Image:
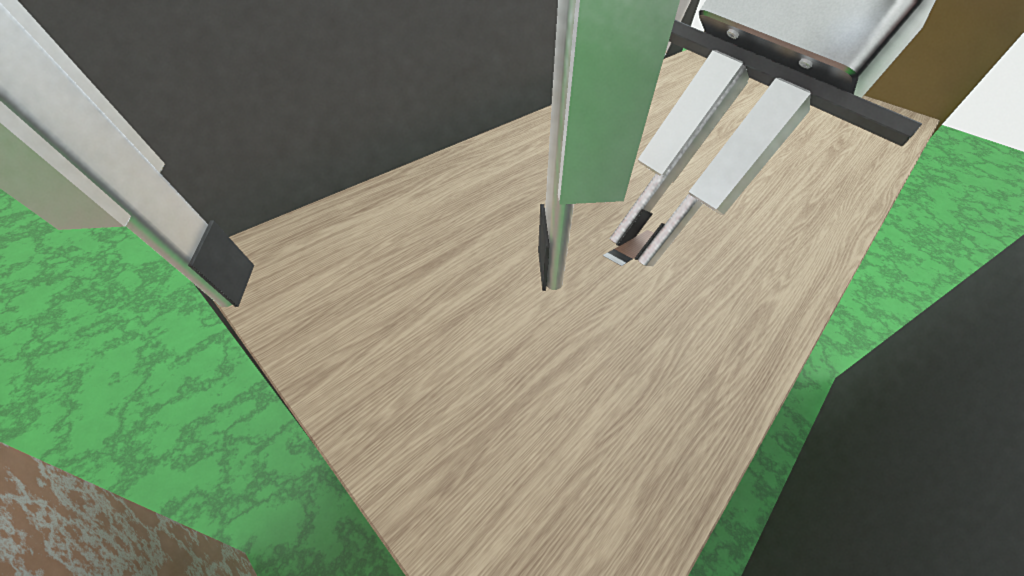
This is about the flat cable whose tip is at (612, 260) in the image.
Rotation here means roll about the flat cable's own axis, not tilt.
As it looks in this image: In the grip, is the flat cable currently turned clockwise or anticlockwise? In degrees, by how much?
11 degrees anticlockwise

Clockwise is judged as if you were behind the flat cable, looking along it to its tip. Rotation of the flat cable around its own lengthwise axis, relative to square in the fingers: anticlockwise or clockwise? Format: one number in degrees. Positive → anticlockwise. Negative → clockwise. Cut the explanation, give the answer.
-11

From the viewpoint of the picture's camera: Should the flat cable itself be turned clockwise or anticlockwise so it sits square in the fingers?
clockwise

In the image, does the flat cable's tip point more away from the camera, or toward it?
toward
